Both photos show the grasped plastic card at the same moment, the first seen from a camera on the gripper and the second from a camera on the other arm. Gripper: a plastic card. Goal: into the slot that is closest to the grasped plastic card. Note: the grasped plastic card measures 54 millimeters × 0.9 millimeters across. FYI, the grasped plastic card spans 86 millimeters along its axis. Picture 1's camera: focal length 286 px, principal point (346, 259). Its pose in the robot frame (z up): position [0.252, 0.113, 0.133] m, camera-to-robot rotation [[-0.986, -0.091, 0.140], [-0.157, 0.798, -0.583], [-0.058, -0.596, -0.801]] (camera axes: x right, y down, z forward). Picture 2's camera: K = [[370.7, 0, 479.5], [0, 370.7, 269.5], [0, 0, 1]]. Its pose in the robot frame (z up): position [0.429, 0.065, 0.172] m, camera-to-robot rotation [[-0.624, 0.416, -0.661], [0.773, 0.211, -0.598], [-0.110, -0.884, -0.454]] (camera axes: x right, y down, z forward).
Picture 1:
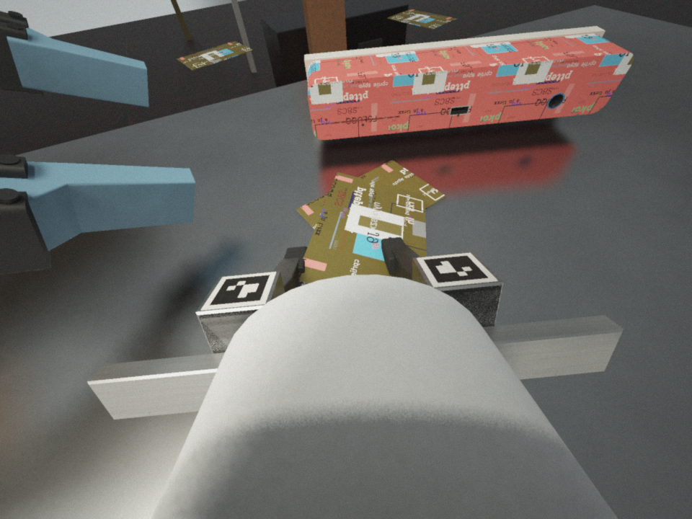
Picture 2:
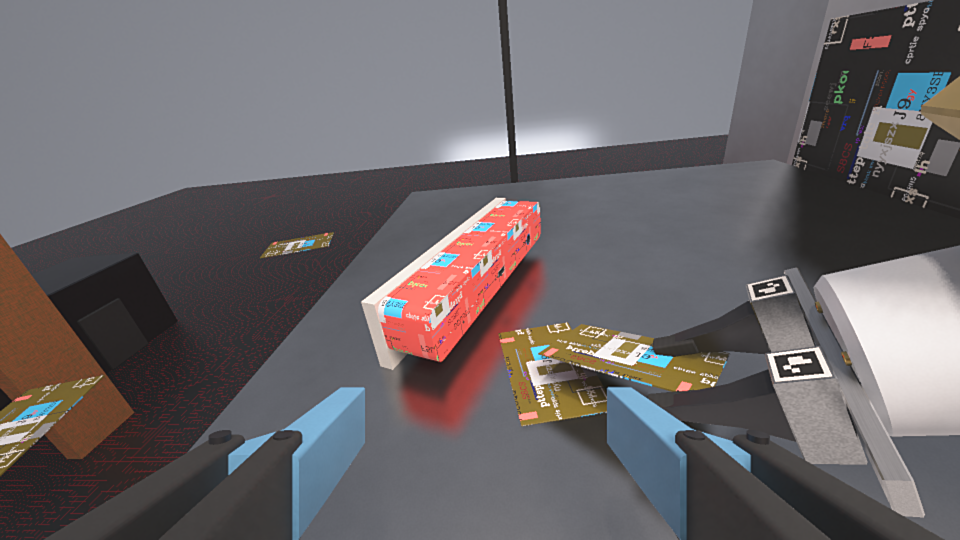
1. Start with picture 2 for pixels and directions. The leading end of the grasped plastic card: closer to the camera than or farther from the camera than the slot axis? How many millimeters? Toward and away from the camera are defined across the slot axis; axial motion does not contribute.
Farther, 4.6 mm
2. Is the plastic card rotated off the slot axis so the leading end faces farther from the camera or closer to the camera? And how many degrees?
Farther, 16°
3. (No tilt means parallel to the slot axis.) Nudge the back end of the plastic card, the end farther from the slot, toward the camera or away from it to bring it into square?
Away from it
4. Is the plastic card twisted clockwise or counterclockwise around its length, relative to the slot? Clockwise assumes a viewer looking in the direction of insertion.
Clockwise
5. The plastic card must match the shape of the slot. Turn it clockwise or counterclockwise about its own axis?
Counterclockwise
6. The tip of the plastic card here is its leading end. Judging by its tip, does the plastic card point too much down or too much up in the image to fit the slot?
up
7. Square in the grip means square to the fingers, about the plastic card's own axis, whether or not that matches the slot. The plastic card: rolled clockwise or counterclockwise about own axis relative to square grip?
Clockwise
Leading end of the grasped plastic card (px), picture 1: (380, 184)
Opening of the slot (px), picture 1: (362, 120)
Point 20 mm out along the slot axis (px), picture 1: (366, 134)
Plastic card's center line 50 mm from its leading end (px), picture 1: (371, 238)
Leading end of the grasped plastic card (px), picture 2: (561, 338)
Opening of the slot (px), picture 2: (462, 318)
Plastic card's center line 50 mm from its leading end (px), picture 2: (642, 356)
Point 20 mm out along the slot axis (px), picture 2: (488, 322)
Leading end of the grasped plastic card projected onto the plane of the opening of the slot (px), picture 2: (465, 320)
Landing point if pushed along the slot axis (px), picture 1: (366, 124)
